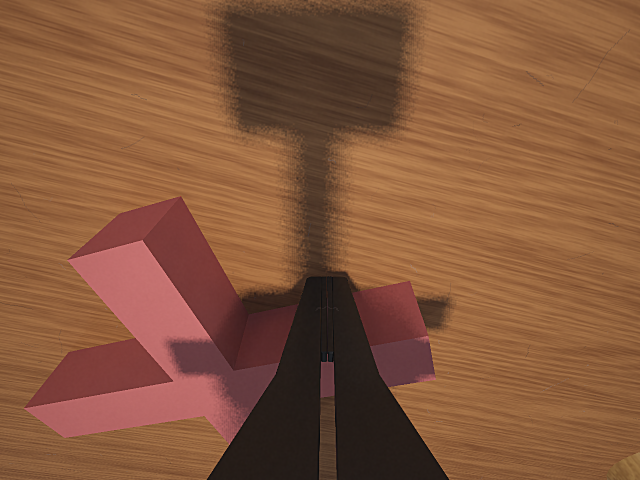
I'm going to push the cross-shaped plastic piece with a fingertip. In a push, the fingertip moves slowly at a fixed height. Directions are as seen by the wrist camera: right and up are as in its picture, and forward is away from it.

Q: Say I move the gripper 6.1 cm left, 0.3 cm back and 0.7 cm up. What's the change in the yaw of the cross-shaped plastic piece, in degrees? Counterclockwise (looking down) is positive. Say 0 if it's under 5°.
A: 19
